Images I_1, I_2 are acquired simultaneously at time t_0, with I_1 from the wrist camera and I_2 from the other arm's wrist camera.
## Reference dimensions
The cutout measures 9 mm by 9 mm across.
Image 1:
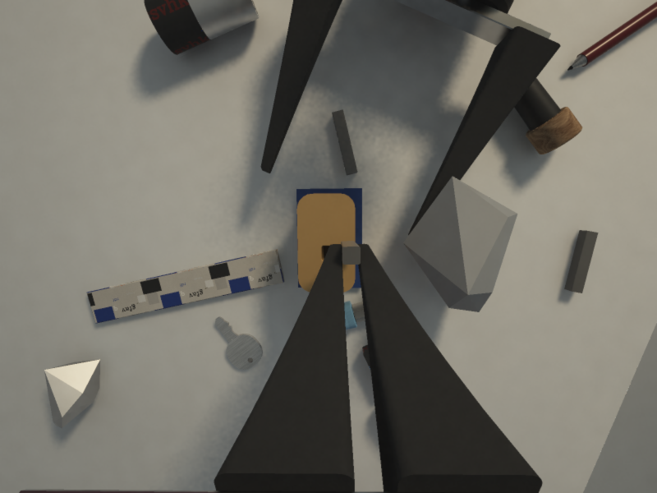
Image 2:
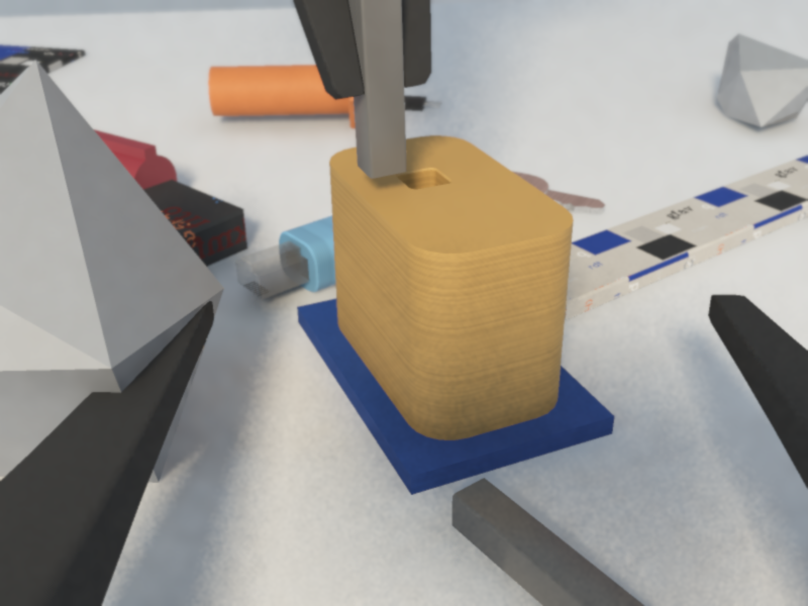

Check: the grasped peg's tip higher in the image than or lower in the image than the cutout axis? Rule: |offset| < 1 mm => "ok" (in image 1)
higher
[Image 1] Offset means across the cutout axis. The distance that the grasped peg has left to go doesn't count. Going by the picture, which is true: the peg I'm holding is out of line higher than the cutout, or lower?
higher
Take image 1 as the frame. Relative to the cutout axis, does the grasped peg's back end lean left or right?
right
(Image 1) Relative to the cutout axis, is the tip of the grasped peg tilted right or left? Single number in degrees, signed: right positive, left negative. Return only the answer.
-1.7
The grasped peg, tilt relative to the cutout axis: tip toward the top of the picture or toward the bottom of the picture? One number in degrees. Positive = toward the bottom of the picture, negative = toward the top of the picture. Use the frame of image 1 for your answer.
1.0
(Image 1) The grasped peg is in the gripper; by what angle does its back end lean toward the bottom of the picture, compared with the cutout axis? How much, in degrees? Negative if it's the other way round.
-1.0
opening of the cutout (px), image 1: [329, 253]
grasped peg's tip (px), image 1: [347, 247]
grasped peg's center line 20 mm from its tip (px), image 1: [349, 251]
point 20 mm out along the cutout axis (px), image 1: [327, 257]
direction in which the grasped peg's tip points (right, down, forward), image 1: [0.02, -0.08, 1.00]
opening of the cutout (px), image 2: [423, 178]
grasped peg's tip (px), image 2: [381, 168]
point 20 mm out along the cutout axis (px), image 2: [423, 83]
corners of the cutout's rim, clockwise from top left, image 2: [395, 174], [434, 167], [452, 182], [412, 189]
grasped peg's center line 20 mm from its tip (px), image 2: [377, 68]
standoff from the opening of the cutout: 5 mm
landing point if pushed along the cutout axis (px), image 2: [382, 193]
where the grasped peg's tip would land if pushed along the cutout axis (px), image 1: [347, 246]
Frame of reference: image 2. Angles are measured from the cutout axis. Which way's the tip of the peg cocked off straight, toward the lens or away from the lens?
Away
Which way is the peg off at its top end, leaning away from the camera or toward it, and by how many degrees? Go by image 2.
Toward the camera, 1.6°
